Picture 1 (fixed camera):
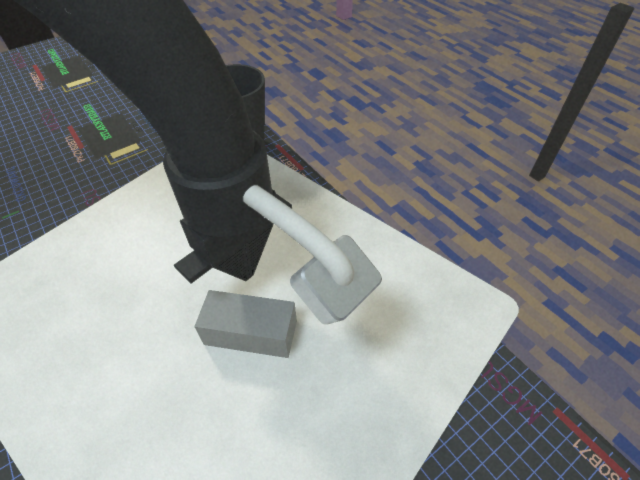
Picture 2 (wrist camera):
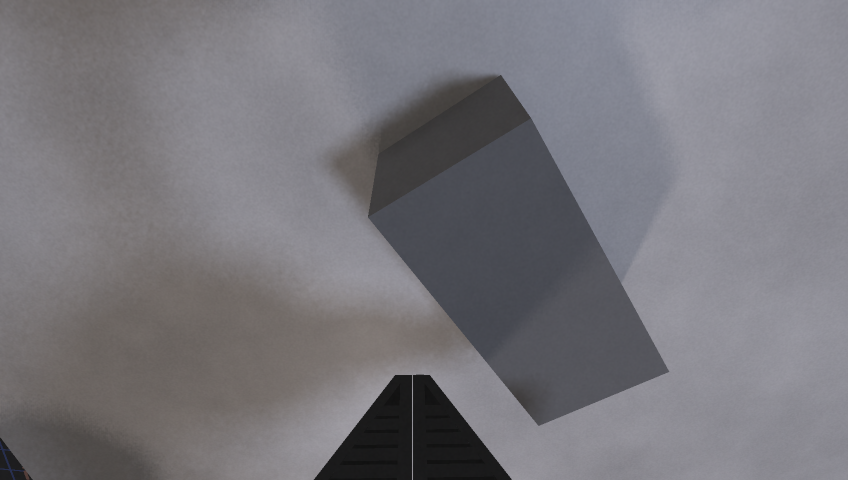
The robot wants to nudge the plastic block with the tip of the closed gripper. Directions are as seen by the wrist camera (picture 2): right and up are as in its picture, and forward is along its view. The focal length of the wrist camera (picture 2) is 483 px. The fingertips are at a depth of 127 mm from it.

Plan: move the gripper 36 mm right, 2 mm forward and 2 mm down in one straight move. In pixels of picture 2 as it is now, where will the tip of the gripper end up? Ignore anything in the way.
[545, 388]

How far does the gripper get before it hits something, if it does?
About 18 mm
